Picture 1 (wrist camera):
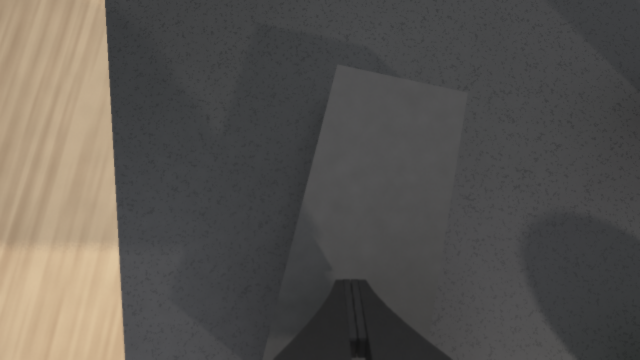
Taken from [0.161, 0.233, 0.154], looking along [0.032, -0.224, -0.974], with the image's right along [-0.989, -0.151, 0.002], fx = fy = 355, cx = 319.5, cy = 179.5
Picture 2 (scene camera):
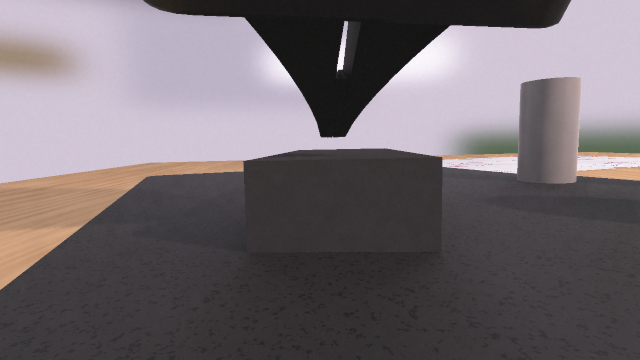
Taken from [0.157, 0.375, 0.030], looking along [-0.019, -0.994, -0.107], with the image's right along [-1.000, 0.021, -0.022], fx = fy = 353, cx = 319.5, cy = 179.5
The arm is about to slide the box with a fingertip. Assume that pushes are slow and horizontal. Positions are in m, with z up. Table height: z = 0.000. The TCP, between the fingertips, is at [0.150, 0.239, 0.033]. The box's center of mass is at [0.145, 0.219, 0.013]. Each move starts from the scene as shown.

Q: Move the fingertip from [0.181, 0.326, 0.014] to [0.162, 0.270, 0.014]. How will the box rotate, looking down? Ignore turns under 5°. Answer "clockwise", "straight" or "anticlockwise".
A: straight

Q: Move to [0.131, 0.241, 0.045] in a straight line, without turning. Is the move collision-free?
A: Yes

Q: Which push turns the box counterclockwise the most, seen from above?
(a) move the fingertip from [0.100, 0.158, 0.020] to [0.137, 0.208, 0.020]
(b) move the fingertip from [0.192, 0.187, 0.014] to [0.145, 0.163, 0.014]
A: (a)

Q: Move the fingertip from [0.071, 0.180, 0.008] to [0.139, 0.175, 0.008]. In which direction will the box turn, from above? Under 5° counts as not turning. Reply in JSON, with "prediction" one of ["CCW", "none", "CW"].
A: {"prediction": "CCW"}

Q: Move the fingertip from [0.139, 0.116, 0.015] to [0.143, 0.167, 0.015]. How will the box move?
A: It slides along with almost no turn.

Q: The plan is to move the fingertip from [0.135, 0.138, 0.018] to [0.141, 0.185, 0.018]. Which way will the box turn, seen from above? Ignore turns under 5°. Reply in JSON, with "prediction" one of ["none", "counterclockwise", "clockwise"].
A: {"prediction": "none"}
